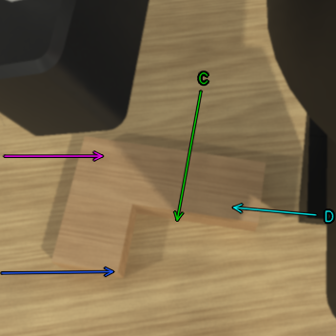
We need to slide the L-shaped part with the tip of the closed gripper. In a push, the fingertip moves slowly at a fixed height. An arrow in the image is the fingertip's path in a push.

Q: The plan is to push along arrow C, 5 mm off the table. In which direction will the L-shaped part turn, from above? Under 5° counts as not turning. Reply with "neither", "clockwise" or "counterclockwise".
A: clockwise
